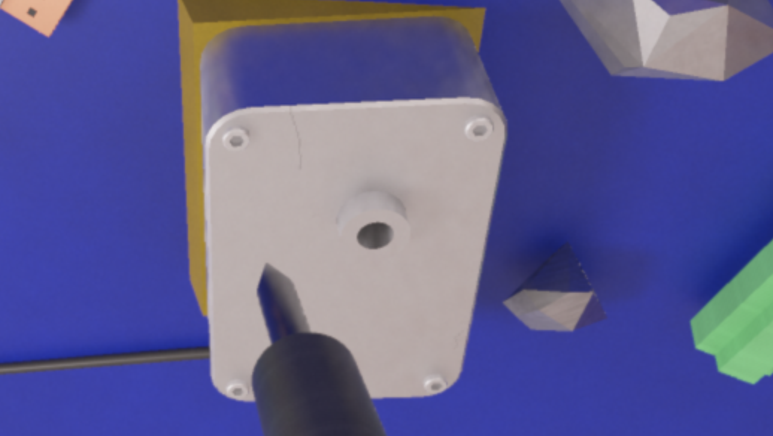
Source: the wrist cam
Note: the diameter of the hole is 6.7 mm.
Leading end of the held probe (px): (267, 265)
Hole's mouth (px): (375, 235)
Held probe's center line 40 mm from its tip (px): (316, 414)
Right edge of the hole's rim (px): (393, 232)
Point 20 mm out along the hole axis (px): (393, 315)
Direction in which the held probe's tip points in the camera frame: [-0.01, -0.40, 0.92]
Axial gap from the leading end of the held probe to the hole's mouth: 26.8 mm
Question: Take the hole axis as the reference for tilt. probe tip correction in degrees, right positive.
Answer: 7
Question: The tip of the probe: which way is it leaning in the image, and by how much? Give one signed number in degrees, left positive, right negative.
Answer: 7°
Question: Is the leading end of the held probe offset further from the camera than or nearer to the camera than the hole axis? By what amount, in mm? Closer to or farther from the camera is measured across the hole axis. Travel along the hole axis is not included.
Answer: Nearer, 22.4 mm
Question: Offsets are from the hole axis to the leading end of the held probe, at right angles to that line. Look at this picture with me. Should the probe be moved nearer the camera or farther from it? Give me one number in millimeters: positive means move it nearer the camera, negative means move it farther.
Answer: -22.4 mm
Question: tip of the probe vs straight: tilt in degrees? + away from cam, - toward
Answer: +16°
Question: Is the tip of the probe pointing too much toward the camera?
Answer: No
